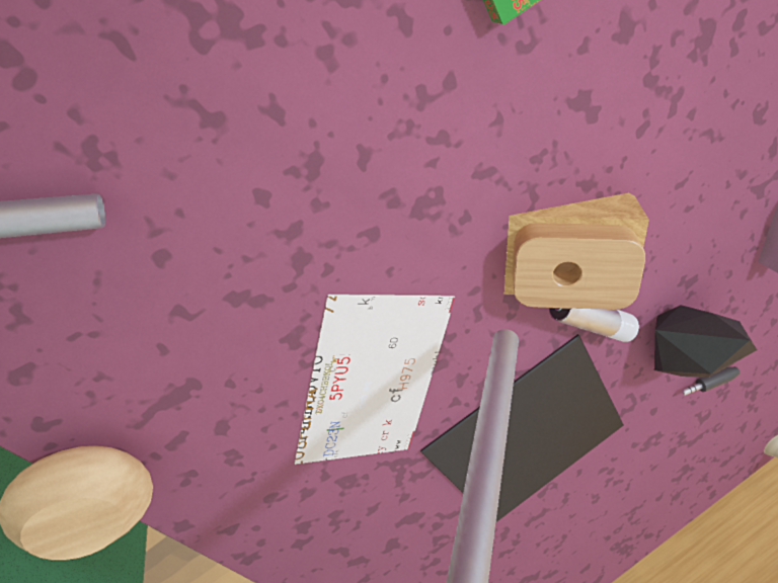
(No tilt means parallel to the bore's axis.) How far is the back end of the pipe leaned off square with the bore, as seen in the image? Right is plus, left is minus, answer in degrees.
-8°
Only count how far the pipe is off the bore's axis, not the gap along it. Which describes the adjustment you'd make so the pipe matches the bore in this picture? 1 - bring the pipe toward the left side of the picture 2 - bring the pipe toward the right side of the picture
2
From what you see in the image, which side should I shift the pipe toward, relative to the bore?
The right
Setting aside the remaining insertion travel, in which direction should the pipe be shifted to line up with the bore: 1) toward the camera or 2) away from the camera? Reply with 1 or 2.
1
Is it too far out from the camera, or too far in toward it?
Too far out from the camera, 13.9 mm.
